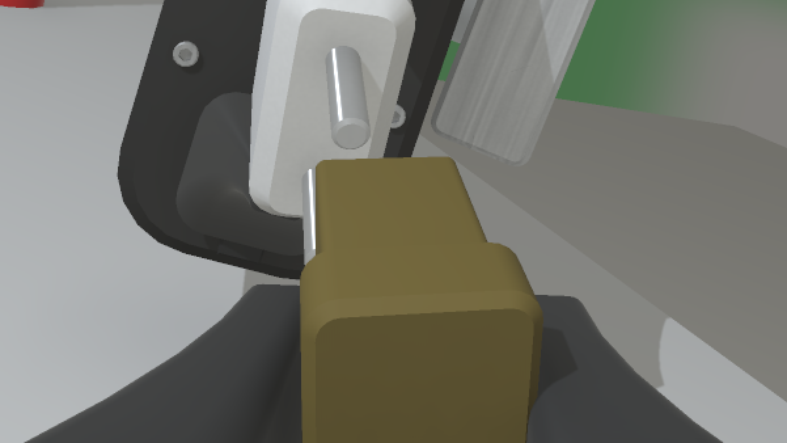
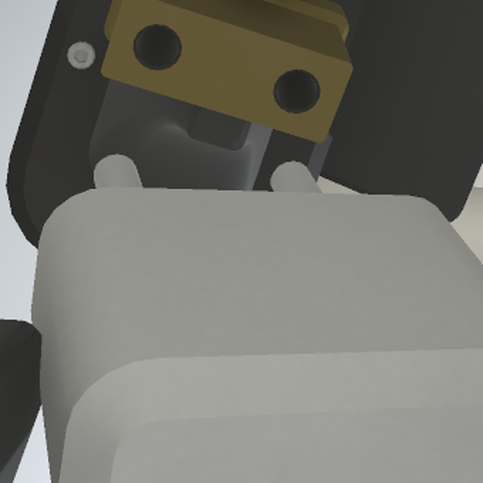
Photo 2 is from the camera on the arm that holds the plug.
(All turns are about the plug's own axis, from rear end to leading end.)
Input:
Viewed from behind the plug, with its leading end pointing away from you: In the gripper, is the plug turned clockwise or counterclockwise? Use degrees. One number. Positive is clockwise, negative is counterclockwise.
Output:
10
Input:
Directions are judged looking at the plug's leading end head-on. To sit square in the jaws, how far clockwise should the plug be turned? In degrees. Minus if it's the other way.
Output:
10
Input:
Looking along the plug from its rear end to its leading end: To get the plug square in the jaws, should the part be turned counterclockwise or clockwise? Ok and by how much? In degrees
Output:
10° counterclockwise
